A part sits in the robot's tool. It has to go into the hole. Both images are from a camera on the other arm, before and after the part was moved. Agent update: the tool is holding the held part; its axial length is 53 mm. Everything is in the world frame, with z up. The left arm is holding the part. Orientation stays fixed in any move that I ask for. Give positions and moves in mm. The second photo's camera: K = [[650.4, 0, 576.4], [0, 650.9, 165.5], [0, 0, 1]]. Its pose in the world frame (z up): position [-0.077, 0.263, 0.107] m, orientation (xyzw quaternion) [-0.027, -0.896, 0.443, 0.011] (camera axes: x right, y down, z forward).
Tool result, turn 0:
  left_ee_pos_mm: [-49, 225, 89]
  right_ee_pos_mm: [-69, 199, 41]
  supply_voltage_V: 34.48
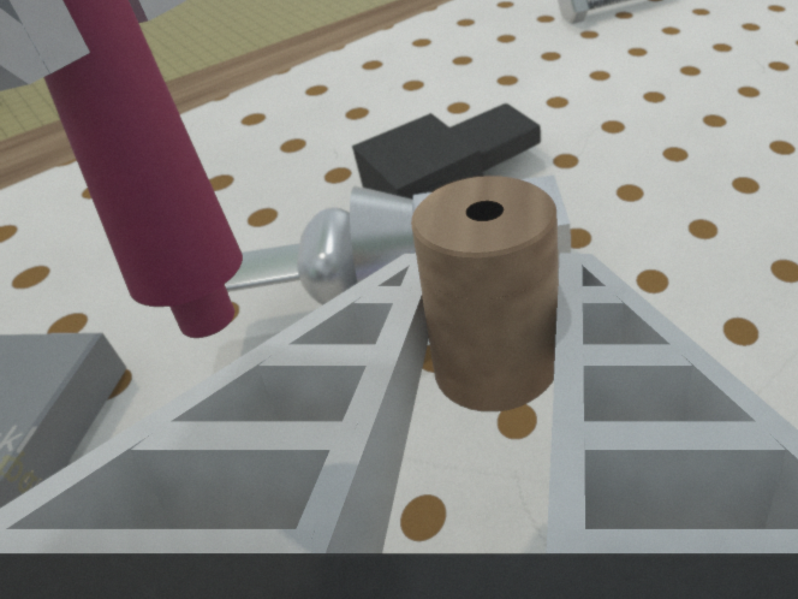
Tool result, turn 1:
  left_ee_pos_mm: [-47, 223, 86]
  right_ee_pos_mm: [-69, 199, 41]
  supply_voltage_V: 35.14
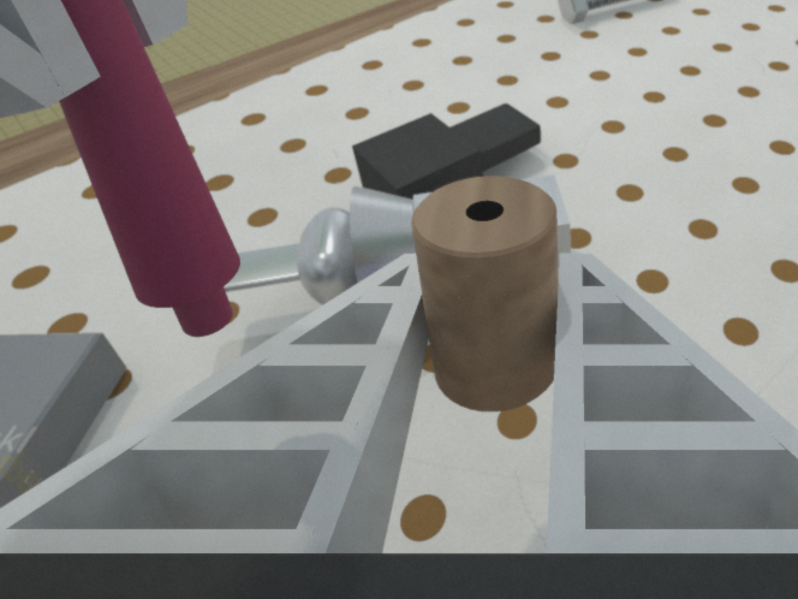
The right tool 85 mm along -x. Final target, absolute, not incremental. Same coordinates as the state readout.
[-154, 199, 41]
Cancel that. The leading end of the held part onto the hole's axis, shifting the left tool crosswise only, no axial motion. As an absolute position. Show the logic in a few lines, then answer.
Now at [-47, 223, 86]
Move by [-21, -20, -3]
x: -47 - 21 = -68
y: 223 - 20 = 203
z: 86 - 3 = 83
Answer: [-68, 203, 83]
